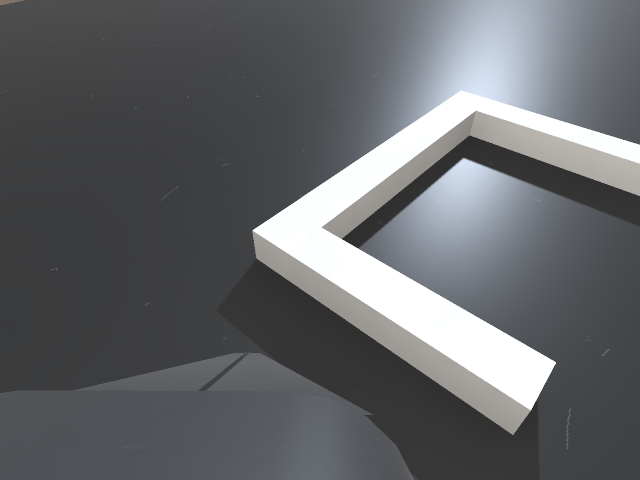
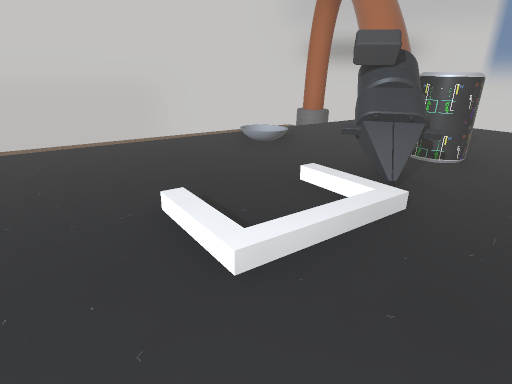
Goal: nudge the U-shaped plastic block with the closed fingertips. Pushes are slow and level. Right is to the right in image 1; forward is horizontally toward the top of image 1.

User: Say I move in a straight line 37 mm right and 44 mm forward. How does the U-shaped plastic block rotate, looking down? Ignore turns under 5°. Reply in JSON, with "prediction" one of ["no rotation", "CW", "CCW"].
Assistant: {"prediction": "no rotation"}
